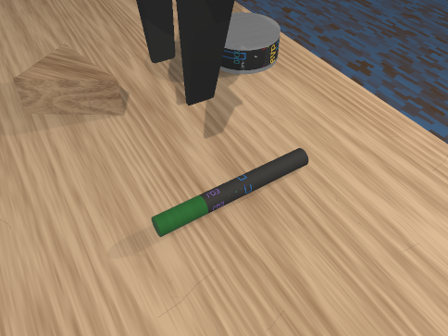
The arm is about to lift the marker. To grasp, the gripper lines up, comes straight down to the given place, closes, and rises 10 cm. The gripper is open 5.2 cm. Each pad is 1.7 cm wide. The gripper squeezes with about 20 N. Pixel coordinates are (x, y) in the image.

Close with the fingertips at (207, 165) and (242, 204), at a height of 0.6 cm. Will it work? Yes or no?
Yes
